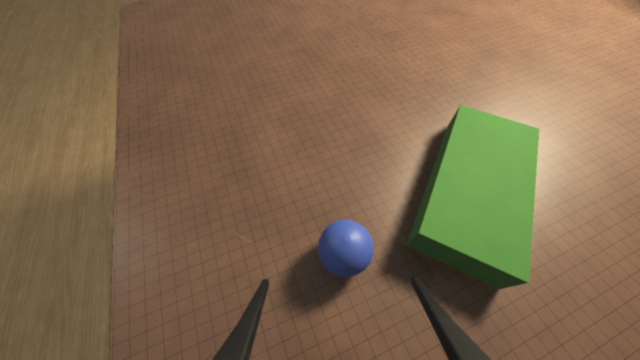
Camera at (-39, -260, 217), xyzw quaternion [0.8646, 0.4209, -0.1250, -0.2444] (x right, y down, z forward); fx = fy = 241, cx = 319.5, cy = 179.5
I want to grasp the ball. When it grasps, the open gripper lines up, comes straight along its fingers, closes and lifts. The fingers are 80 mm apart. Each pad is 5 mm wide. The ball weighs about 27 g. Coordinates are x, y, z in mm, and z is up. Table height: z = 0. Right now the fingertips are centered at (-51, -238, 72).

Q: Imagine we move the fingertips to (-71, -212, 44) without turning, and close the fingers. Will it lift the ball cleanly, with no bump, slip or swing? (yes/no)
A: no
